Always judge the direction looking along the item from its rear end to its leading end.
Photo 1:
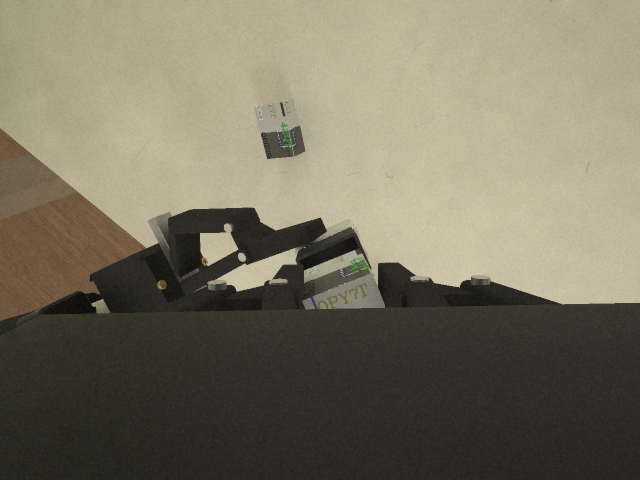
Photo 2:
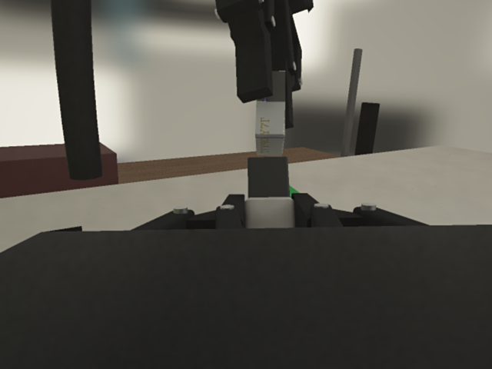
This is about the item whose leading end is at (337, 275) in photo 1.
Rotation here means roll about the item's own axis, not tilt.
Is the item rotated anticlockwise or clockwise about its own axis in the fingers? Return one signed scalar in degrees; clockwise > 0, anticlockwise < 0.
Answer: -21
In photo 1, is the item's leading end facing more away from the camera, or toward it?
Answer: away
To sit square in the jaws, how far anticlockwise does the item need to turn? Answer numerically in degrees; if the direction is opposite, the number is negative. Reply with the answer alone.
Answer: -21
